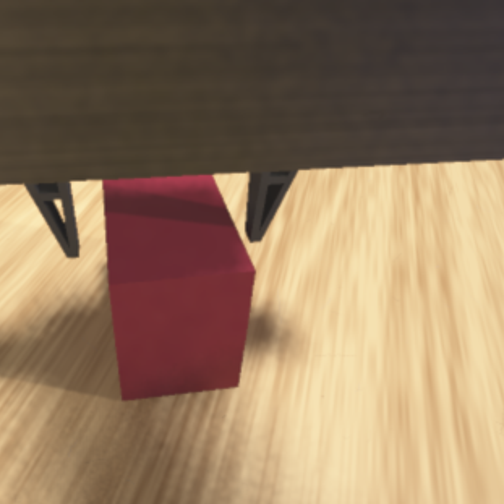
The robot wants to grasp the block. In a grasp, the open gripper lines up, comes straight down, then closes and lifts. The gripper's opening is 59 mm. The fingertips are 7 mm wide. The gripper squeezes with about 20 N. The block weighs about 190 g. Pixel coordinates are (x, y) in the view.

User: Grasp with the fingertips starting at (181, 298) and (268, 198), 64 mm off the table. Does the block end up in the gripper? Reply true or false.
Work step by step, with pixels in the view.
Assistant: Way in: clear.
Between the pads: nothing. They close 7 mm short of it.
Answer: false
